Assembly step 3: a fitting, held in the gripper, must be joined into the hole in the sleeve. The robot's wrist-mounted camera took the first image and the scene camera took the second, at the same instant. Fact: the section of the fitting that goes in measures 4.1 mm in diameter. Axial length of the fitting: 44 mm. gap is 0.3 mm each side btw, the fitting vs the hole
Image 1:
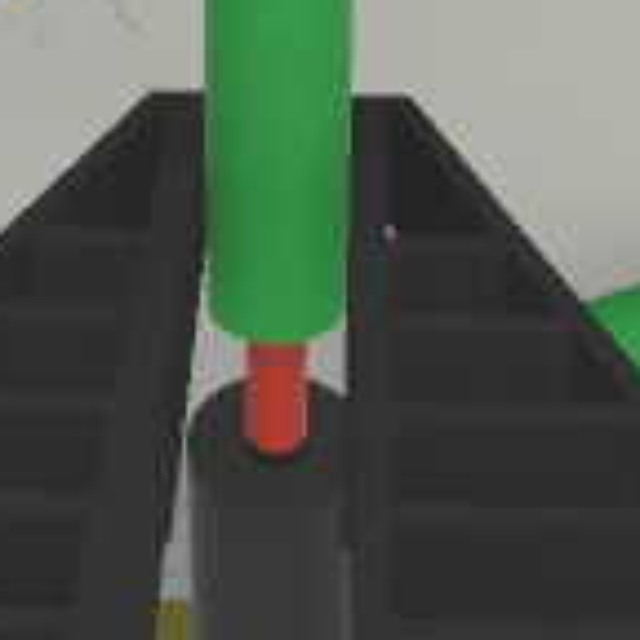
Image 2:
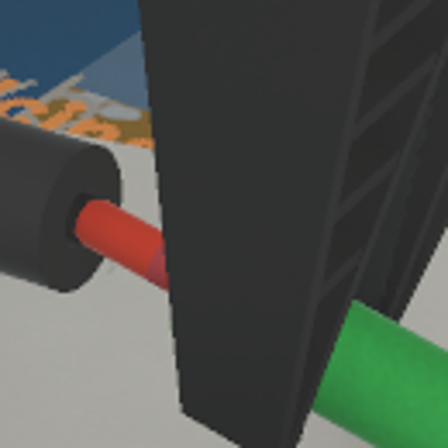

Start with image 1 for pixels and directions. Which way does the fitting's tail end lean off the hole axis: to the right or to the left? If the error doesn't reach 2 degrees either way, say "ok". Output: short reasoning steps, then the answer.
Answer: Leading end at x=276, y=439
30 mm back along its center line: x=278, y=59
If it were straight, that would be at x=281, y=130
The difference has a component of 4.4 px to the left
At about 16.17 px/mm, that's 4.4 / 16.17 = 0.3 mm
Its tail end leans asin(0.3 / 30) = 1° that way, so its leading end points to the right
Answer: ok
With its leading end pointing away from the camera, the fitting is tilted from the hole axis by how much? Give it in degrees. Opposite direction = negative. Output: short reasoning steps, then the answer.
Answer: If it were straight, the fitting would be seen about 39° from end-on
It's seen about 53° from end-on
Its tail end leans 53 - 39 = 14° further from the camera, so its leading end points nearer to the camera
Answer: -14
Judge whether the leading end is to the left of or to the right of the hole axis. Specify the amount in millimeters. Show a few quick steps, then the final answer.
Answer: Leading end at x=276, y=439, hole at x=276, y=440
Gap along the axis ≈ 0.5 mm
Pushed straight in, it lands at x=276, y=443
Its miss has a component of 0.0 px to the right
Scale that way ≈ 14.44 px/mm
Offset = 0.0 / 14.44 = 0.0 mm
Answer: 0.0 mm
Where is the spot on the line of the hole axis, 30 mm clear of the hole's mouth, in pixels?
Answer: x=281, y=133
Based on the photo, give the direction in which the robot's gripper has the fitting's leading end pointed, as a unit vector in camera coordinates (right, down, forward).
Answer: [-0.01, 0.92, 0.39]
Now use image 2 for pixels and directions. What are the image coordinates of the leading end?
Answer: x=85, y=217
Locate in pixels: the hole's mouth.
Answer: x=81, y=218
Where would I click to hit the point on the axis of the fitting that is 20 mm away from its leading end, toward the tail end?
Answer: x=293, y=333
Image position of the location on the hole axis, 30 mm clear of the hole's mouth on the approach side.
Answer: x=402, y=318
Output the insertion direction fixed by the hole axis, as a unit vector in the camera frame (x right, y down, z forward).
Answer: [-0.80, -0.15, 0.57]
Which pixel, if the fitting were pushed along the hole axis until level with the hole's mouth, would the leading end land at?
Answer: x=80, y=215
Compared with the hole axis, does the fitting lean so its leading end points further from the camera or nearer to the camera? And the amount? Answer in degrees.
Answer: 9 degrees nearer
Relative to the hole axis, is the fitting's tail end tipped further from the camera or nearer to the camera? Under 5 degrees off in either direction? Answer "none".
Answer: Further
